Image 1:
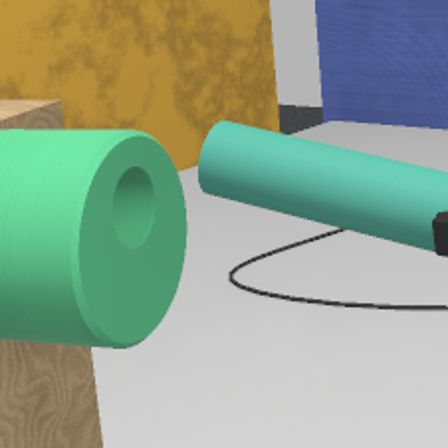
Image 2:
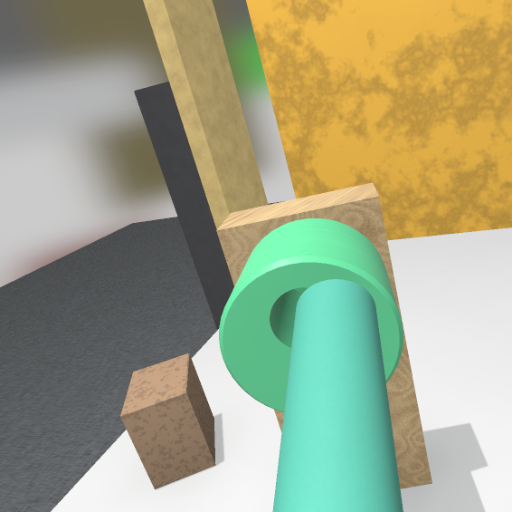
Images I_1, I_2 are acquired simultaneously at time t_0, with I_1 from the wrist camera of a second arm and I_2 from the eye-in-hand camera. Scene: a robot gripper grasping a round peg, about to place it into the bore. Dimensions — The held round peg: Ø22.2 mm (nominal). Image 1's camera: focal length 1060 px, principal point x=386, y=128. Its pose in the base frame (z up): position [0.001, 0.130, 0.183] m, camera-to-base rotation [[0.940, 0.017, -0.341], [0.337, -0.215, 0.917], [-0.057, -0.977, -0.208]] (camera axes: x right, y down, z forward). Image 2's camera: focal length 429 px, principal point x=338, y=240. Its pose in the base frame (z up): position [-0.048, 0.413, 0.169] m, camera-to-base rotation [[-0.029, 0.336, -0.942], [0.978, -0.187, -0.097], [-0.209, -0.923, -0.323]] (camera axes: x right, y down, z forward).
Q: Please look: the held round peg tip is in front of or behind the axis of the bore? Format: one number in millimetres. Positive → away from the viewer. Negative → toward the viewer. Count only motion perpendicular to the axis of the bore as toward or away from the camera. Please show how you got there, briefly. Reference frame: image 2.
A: Image 2: tip at x=336, y=311, bore at x=305, y=320
Image 1: tip at x=216, y=157, bore at x=134, y=207
Let g be the gap along the axis, d the offset away from image 2's camera, and s the offset to the right in image 2
s ≈ 9.1 mm
In image 2 it looks -3.0 mm out along the axis: 0.5 g + 0.87 d - 0.05 s = -3.0
In image 1 it looks 22.8 mm out along the axis: 0.86 g + 0.02 d + 0.51 s = 22.8
Solving: g = 21.5 mm, d = -15.3 mm
Answer: -15.3
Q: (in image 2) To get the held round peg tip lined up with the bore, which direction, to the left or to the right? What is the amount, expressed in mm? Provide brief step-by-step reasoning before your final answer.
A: Tip at x=336, y=311, bore at x=305, y=320
Gap along the axis ≈ 21.4 mm
Pushed straight in, it lands at x=335, y=279
Its miss has a component of 27.7 px to the right
Scale that way ≈ 3.04 px/mm
Offset = 27.7 / 3.04 = 9.1 mm
Answer: 9.1 mm left
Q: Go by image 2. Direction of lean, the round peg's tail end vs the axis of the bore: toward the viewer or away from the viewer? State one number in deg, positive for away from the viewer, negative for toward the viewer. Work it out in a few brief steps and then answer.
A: If it were straight, the round peg would be seen about 29° from end-on
It's seen about 40° from end-on
Its tail end leans 40 - 29 = 11° away from the viewer, so its tip points toward the viewer
Answer: 11
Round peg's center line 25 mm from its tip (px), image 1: x=293, y=176
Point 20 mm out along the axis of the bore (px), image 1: x=196, y=209
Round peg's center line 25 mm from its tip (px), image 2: x=336, y=384
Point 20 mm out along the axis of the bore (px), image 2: x=301, y=354
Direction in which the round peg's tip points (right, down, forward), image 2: [-0.01, -0.51, 0.86]
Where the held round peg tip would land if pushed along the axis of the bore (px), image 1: x=152, y=156
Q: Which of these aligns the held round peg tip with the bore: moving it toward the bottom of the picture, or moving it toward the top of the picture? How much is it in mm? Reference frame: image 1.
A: 15.2 mm down
